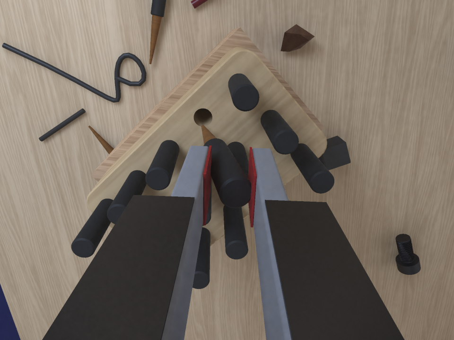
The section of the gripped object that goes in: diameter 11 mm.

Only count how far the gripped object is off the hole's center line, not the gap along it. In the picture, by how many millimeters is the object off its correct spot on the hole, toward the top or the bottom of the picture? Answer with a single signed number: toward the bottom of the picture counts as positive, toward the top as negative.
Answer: +5.7 mm
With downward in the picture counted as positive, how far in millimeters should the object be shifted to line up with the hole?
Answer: -5.7 mm
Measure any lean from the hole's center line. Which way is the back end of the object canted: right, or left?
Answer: It's canted right.
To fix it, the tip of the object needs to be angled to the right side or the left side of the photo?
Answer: It needs to be angled to the right side.
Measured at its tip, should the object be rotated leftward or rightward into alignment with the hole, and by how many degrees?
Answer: Rightward, 9°
